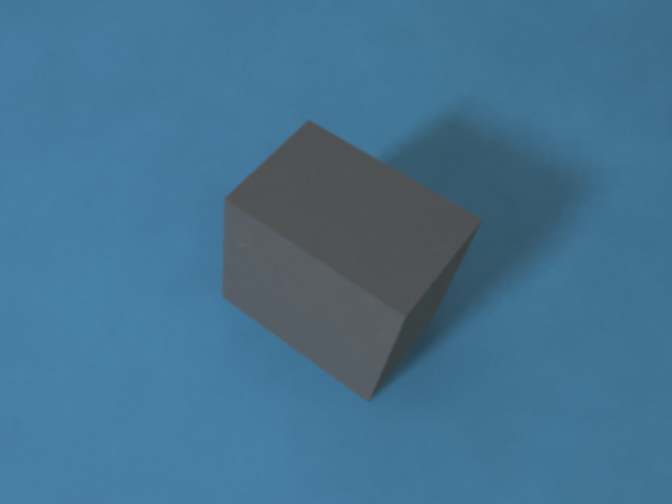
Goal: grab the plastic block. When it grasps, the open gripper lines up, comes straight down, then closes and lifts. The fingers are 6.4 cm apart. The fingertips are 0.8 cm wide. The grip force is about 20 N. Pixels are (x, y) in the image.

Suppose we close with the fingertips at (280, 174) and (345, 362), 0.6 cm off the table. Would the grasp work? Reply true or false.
false
